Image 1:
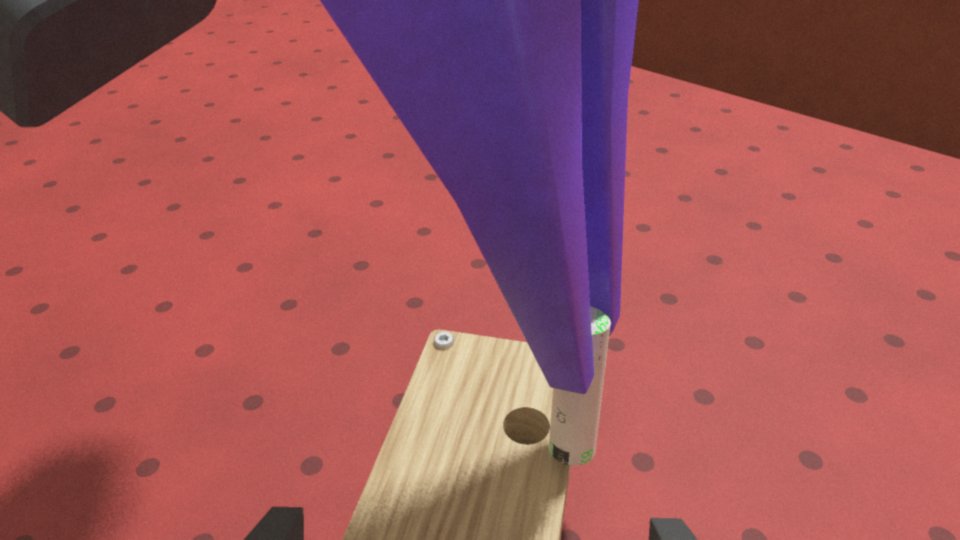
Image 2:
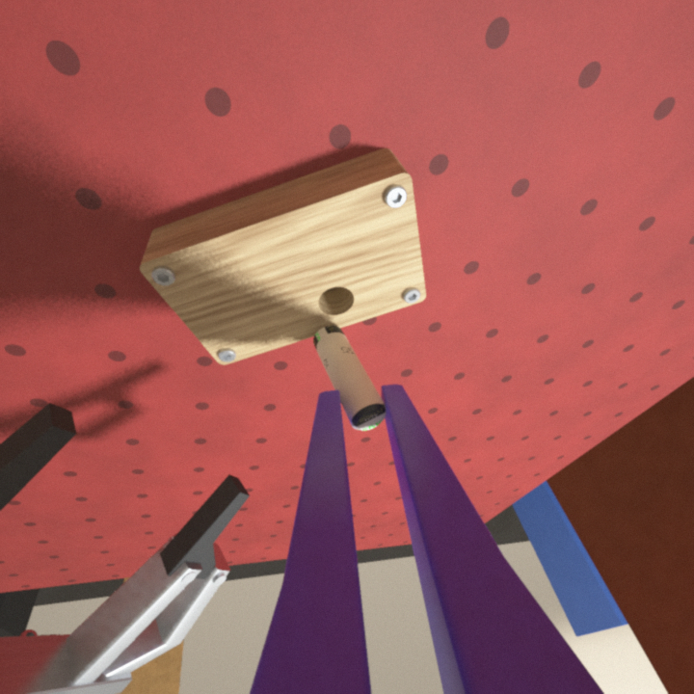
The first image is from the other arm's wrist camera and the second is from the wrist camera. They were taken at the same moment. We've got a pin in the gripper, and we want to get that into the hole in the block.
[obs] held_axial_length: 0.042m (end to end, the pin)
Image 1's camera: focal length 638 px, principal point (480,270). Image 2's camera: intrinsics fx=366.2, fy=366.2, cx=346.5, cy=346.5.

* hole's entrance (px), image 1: (526,425)
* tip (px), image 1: (571,452)
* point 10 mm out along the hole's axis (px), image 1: (527,401)
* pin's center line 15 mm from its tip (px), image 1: (575,407)
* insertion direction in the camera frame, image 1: [0.02, 0.79, 0.61]
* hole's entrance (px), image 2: (336,301)
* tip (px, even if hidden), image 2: (327,336)
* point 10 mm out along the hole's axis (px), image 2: (341,320)
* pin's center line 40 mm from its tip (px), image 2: (368,415)
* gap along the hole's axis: 2.0 mm
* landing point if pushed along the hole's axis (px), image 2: (326,332)
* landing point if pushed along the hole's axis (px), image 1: (571,457)
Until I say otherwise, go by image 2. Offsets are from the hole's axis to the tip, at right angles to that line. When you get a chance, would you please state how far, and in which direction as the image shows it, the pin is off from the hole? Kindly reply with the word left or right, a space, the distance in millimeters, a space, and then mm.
left 6.2 mm
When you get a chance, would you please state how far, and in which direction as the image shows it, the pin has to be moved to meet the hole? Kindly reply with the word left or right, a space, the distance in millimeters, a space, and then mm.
right 6.2 mm
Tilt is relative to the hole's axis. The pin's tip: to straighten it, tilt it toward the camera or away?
Toward, by 2°.
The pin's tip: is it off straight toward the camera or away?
Away, by 2°.
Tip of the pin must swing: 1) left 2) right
2
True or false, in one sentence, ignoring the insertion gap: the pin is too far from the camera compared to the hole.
True, it is too far from the camera.
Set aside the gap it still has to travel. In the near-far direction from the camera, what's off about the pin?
It's too far from the camera.
